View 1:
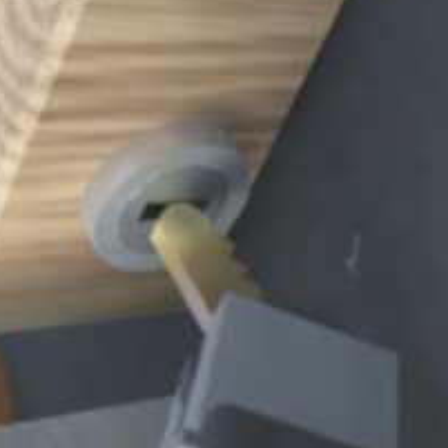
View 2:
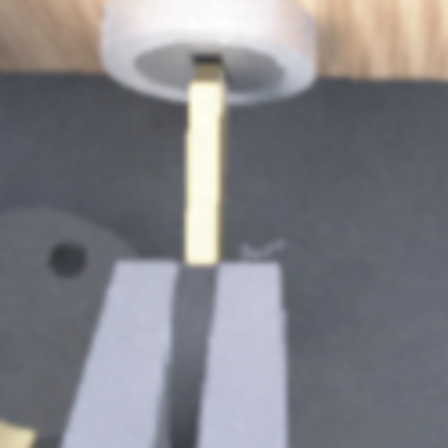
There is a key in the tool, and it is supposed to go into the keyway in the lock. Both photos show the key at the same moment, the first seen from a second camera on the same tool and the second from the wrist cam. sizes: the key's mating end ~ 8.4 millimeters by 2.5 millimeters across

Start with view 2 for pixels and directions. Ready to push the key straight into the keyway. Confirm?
Yes. It's lined up and straight, so guide it straight in.
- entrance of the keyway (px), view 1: [174, 209]
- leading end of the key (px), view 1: [174, 210]
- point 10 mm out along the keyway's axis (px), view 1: [209, 267]
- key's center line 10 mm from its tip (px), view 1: [209, 268]
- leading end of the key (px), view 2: [210, 70]
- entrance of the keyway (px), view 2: [210, 68]
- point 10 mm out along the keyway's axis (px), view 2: [208, 170]
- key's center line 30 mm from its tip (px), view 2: [203, 379]
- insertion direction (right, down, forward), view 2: [0.00, -0.99, 0.12]
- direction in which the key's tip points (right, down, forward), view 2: [0.00, -0.99, 0.12]
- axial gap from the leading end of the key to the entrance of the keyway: 0 mm
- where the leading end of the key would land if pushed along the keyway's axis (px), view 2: [210, 68]
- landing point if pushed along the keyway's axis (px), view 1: [174, 209]
